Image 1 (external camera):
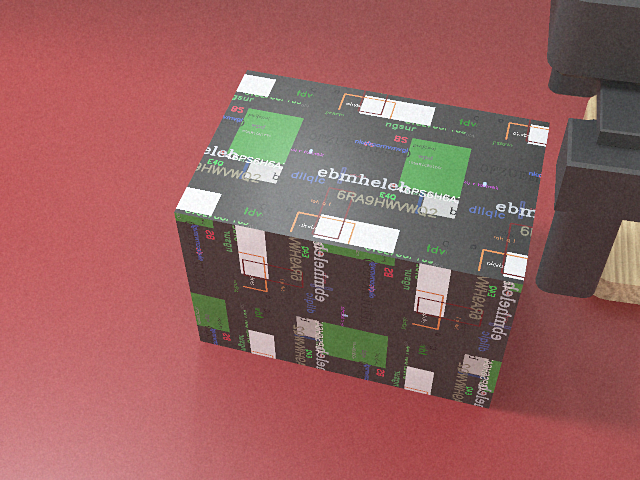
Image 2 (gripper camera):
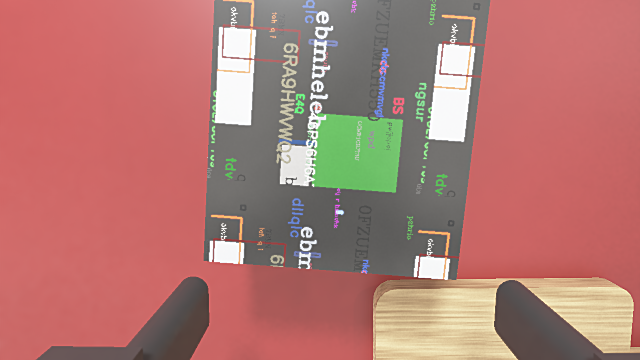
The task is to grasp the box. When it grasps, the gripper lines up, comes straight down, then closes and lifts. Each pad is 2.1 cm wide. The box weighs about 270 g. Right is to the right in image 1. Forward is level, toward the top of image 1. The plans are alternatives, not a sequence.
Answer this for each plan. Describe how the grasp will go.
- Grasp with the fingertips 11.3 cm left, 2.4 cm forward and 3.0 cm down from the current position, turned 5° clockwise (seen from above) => It's held firmly, and lifts cleanly.
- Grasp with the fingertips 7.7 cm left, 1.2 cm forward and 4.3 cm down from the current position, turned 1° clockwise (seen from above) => It's held firmly, and lifts cleanly.
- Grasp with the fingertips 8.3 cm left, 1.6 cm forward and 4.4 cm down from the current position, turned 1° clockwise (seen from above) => It's held firmly, and lifts cleanly.
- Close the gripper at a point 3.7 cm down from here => A finger catches its edge, and pushes it aside.
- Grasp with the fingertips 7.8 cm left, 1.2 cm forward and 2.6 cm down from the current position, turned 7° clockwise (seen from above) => It slips out of the fingers as they lift.
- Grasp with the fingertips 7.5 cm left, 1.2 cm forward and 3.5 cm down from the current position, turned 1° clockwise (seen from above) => It's held firmly, and lifts cleanly.
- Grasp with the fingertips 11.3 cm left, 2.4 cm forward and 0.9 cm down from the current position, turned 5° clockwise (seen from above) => It slips out of the fingers as they lift.
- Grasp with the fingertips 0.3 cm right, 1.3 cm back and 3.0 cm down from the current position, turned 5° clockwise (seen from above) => The fingers miss it, and close on air.
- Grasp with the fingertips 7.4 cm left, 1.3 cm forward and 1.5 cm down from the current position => It's held firmly, and lifts cleanly.
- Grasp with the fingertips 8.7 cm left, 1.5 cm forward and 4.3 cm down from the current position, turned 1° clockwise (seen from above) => It's held firmly, and lifts cleanly.
